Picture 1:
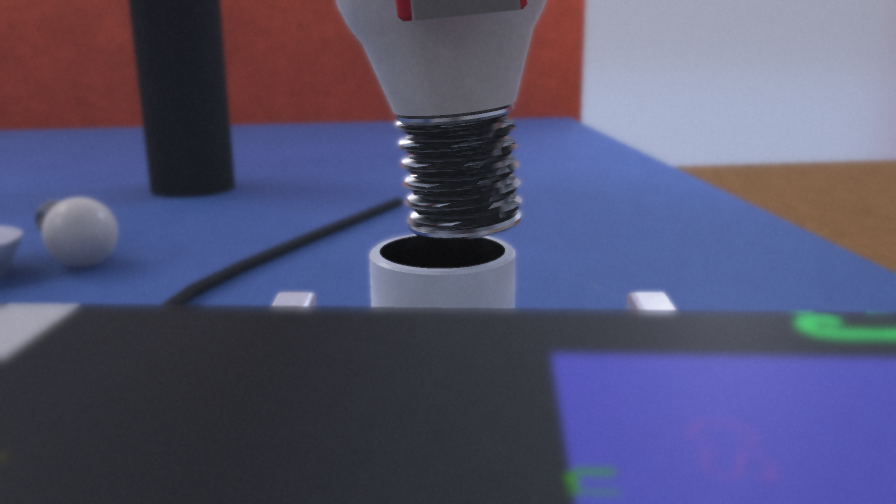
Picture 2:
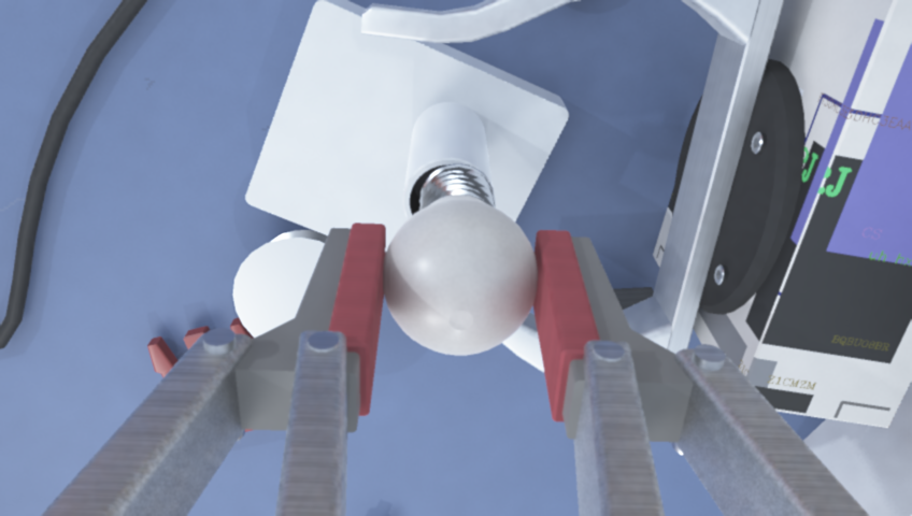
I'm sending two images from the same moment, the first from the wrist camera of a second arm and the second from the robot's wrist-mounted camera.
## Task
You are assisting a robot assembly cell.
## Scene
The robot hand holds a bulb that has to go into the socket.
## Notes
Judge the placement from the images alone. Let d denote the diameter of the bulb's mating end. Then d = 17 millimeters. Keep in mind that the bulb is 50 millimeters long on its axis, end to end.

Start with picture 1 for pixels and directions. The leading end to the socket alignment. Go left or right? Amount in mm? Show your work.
Leading end at (465,224), socket at (442,249)
Gap along the axis ≈ 4.3 mm
Pushed straight in, it lands at (465,252)
Its miss has a component of 23.1 px right
Scale that way ≈ 6.82 px/mm
Offset = 23.1 / 6.82 = 3.4 mm
Answer: Left, 3.4 mm
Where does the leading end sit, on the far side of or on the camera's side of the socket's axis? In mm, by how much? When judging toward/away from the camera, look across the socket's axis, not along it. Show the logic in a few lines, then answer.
Picture 1: leading end at (465,224), socket at (442,249)
Picture 2: leading end at (457,196), socket at (448,202)
Let g be the gap along the axis, d the offset away from picture 1's camera, and s the offset to the right in picture 1
s ≈ 3.4 mm
In picture 1 it looks 3.6 mm out along the axis: 0.96 g + 0.28 d = 3.6
In picture 2 it looks 2.0 mm across the axis (right is positive): -0.99 d + 0.12 s = 2.0
Solving: g = 4.2 mm, d = -1.6 mm
Answer: Camera's side, 1.6 mm
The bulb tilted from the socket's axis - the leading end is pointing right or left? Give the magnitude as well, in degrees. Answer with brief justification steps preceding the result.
Leading end at (465,224)
20 mm back along its center line: (452,83)
If it were straight, that would be at (464,83)
The difference has a component of 12.8 px left
At about 7.29 px/mm, that's 12.8 / 7.29 = 1.8 mm
Its back end leans asin(1.8 / 20) = 5° that way, so its leading end points right
Answer: Right, 5 degrees
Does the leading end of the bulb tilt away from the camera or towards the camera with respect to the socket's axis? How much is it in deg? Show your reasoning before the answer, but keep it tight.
If it were straight, the bulb would be seen about 76° from end-on
It's seen about 75° from end-on
Its back end leans 76 - 75 = 1° towards the camera, so its leading end points away from the camera
Answer: Away, 1 degree
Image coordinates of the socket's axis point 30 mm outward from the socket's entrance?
(439,39)
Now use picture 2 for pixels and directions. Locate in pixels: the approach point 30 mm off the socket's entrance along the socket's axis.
(448,255)
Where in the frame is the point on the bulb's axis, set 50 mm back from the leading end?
(461,319)
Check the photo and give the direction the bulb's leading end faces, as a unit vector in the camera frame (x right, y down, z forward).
[-0.01, -0.50, 0.87]
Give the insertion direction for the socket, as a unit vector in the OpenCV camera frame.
[-0.01, -0.42, 0.91]
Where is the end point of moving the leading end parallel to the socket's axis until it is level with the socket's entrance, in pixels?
(457,189)
